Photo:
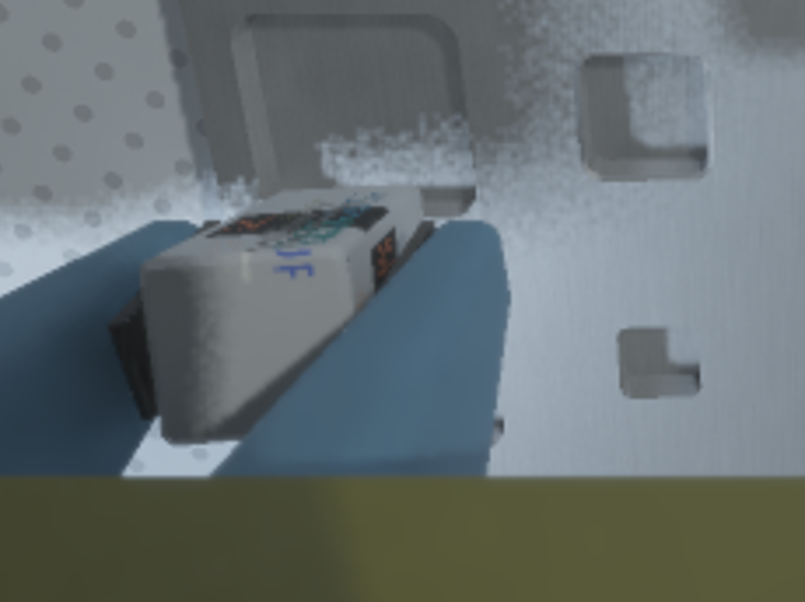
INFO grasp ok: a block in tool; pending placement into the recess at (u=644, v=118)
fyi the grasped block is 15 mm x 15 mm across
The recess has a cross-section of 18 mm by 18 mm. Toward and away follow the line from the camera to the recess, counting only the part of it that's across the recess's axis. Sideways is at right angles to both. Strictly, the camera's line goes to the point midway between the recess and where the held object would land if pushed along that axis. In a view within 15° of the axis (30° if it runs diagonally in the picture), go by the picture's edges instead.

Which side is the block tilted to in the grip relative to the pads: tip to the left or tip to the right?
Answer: Left
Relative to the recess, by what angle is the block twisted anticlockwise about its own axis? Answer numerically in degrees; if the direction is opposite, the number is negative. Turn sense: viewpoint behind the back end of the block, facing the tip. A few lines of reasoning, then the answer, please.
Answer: Across its tip, its midline runs from [349, 193] to [362, 313]
Matched to the recess, that would run from [350, 192] to [360, 313]
So it's rolled about 1° anticlockwise
Answer: 1
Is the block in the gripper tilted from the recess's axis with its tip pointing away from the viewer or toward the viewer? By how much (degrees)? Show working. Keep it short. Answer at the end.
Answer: If it were straight, the block would be seen about 30° from end-on
It's seen about 15° from end-on
Its back end leans 30 - 15 = 15° toward the viewer, so its tip points away from the viewer
Answer: Away, 15°
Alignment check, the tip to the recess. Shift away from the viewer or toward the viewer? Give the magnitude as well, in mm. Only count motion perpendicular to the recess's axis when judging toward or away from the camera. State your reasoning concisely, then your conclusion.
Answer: Tip at [355, 253], recess at [644, 118]
Gap along the axis ≈ 43.7 mm
Pushed straight in, it lands at [452, 126]
Its miss has a component of 95.7 px away from the viewer
Scale that way ≈ 6.52 px/mm
Offset = 95.7 / 6.52 = 14.7 mm
Answer: Toward, 14.7 mm
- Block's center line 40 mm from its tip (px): [255, 345]
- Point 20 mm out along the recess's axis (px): [629, 167]
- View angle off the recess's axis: 19°
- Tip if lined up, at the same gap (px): [605, 242]
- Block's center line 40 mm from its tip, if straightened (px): [198, 462]
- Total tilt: 16°
